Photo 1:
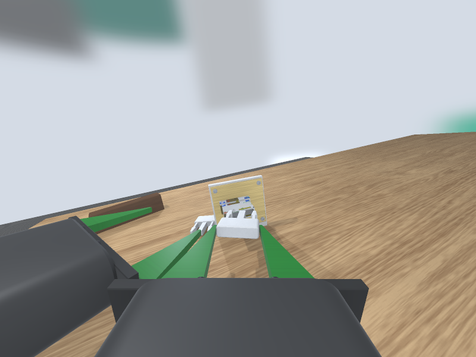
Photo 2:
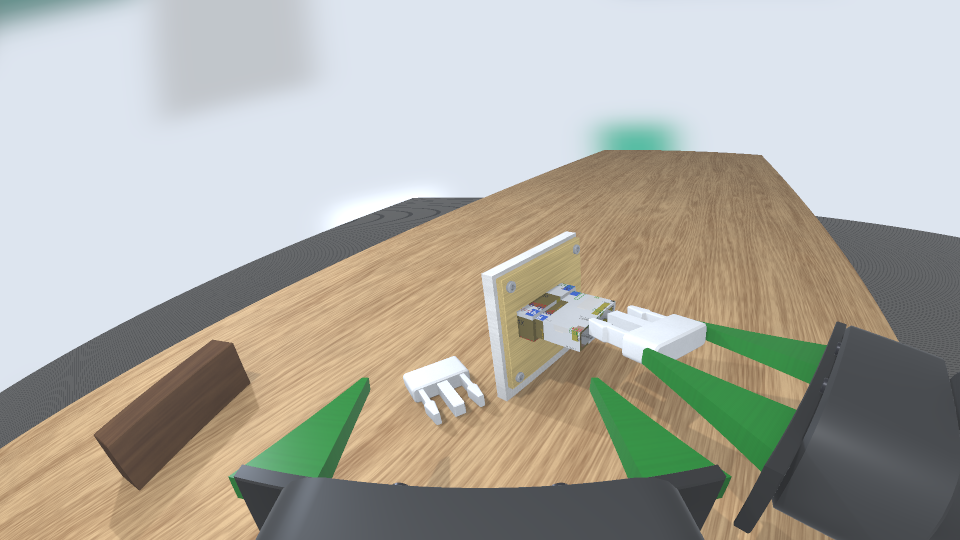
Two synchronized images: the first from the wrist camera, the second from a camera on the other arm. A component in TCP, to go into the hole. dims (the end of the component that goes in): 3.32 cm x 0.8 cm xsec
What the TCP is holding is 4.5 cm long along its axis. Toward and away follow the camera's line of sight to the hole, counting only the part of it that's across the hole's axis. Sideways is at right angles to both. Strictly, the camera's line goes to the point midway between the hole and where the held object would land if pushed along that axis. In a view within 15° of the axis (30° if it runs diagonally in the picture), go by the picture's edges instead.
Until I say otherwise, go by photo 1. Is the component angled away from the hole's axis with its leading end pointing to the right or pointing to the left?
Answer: Right

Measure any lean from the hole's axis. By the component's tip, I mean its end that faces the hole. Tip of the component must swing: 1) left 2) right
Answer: 1

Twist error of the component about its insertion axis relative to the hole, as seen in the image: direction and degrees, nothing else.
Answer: clockwise 7°

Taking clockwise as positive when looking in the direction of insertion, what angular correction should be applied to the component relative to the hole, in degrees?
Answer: -7°

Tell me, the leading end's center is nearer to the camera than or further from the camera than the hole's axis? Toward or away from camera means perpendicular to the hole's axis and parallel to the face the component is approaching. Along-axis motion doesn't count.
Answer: Nearer

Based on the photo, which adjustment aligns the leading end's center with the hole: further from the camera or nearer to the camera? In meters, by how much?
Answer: Further, 0.0030 m

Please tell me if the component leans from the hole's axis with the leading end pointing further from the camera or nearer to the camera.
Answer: Further

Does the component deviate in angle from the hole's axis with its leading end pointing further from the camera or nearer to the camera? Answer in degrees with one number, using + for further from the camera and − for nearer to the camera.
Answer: 12

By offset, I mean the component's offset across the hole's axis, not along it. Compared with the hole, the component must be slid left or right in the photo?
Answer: Left
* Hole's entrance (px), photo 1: [240, 214]
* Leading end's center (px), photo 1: [242, 213]
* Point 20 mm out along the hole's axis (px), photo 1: [243, 223]
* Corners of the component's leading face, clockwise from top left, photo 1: [229, 209], [256, 210], [256, 217], [229, 216]
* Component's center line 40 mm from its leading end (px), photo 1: [237, 229]
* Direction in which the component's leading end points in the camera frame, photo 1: [0.14, -0.15, 0.98]
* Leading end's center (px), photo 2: [611, 319]
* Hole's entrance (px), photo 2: [598, 325]
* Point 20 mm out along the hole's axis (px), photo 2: [634, 335]
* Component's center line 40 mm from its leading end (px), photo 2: [674, 342]
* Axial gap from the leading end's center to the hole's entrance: 0.0058 m
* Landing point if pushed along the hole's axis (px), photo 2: [601, 316]
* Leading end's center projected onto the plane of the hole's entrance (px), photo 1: [241, 211]
